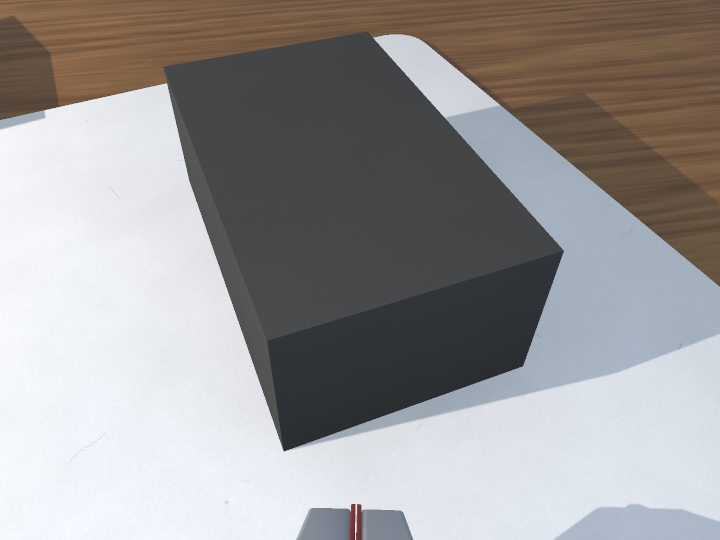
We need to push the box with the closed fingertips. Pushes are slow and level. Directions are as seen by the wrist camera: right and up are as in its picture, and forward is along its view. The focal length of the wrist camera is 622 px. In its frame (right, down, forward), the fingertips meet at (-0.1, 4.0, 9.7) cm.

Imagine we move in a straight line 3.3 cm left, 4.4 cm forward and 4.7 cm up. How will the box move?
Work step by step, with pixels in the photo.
The push goes from (355, 529) to (210, 241).
In the photo, it goes mostly up.
The center of mass is at (332, 207). Projected to the push's height, it's at (332, 189).
The push's line passes left of the center of mass.
Pushing up, left of the center of mass, turns it clockwise.
Answer: It slides, and turns clockwise by about 30° (seen from above).
